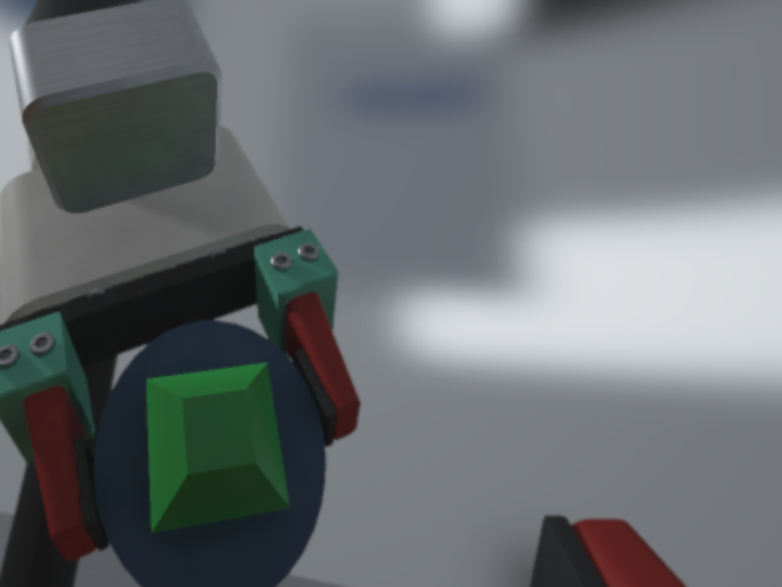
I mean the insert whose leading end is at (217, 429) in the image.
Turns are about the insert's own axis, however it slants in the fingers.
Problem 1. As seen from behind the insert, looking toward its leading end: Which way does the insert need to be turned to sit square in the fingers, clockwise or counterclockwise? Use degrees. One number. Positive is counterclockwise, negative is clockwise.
-13
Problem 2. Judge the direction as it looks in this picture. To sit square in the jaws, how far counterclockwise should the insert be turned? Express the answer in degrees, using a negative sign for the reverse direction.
13
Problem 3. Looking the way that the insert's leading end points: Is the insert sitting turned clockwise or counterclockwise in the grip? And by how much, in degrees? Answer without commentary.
counterclockwise, 13°
